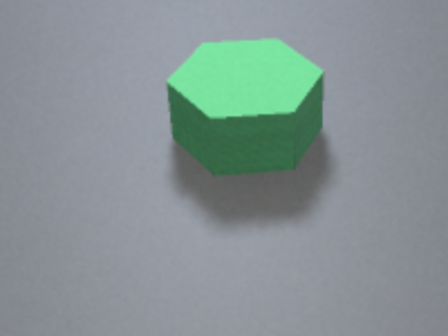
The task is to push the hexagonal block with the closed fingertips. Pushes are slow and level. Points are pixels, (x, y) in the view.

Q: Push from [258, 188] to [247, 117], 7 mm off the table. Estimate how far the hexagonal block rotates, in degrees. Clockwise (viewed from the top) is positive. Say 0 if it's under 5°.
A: 0
